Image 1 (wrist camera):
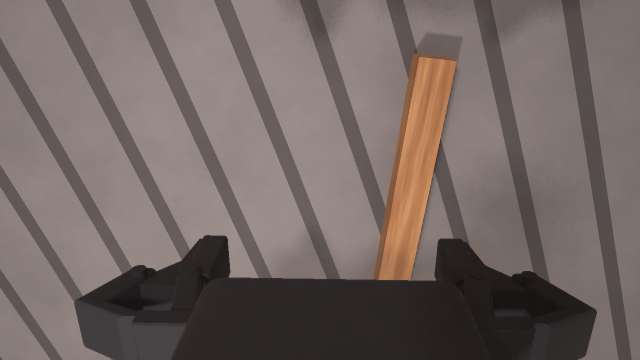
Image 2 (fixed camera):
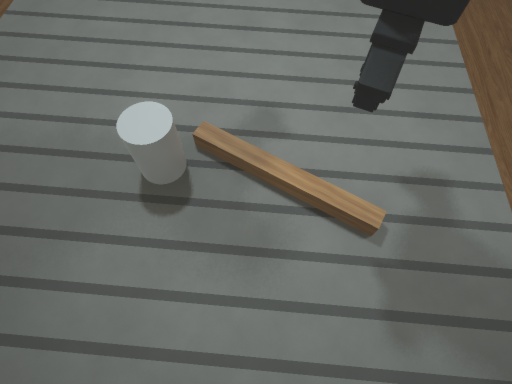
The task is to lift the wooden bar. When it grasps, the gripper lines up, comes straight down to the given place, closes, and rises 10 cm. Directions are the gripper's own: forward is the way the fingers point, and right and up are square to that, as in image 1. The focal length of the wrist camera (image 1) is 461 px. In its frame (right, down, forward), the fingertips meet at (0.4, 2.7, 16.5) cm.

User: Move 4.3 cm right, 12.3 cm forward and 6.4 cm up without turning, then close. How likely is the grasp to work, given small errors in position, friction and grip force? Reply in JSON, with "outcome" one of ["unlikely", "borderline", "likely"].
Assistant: {"outcome": "borderline"}
